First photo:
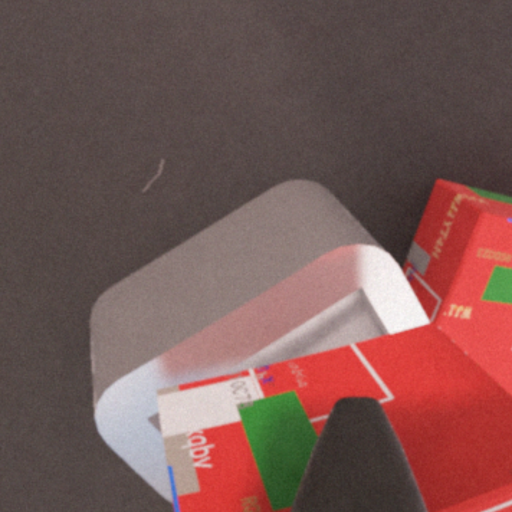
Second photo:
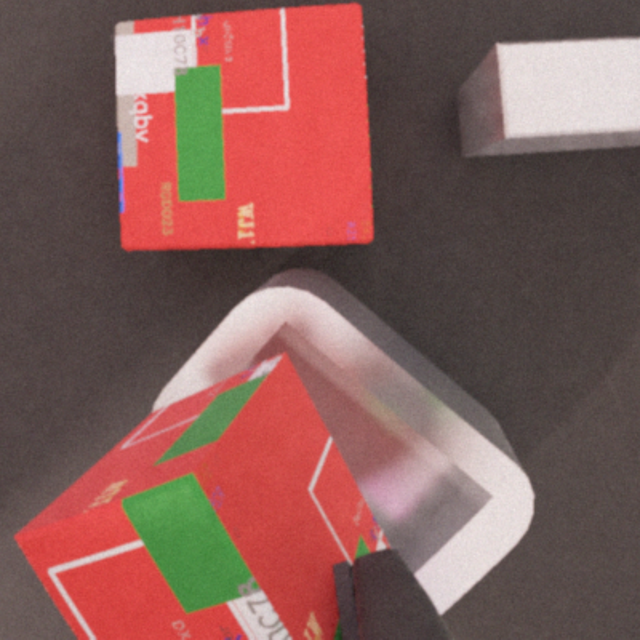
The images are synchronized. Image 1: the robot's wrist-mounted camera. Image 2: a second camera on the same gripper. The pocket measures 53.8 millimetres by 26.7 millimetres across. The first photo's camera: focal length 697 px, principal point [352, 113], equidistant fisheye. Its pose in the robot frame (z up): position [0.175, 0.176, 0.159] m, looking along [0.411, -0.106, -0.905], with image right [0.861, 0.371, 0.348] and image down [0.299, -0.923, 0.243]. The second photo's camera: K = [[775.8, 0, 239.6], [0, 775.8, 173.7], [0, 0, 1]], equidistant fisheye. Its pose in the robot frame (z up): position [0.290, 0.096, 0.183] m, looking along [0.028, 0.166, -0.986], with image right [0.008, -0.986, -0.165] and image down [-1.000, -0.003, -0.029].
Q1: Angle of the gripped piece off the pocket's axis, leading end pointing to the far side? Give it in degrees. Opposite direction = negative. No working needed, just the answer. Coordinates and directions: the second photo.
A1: -5

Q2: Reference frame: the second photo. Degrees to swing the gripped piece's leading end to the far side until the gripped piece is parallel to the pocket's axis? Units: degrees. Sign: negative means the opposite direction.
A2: 5

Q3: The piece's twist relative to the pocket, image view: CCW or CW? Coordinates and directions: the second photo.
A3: CW

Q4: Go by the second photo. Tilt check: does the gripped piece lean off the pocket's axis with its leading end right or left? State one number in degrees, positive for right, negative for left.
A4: 4

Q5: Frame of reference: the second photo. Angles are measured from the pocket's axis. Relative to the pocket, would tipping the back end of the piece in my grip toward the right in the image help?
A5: Yes

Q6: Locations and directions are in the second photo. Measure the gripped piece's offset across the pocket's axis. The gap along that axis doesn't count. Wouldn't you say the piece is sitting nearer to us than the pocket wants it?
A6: No

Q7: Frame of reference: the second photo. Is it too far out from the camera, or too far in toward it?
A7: Too far out from the camera, 4.5 mm.
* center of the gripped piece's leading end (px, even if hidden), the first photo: [308, 412]
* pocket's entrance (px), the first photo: [283, 394]
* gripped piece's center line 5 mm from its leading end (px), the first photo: [315, 425]
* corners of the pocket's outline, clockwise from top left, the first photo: [146, 418], [362, 286], [410, 366], [213, 487]
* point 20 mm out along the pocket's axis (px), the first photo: [311, 453]
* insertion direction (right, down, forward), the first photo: [-0.35, -0.24, 0.91]
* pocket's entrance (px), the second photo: [346, 462]
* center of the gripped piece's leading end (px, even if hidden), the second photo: [291, 512]
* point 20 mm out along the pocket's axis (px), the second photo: [341, 501]
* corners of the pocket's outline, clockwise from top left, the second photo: [285, 320], [494, 496], [400, 587], [196, 420]
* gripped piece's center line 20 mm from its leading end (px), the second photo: [265, 570]
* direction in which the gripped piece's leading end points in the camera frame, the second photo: [0.25, -0.05, 0.97]
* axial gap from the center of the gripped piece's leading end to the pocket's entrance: 18.0 mm
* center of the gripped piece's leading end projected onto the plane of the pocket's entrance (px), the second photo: [301, 476]
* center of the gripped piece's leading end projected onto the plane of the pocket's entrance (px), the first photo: [282, 361]
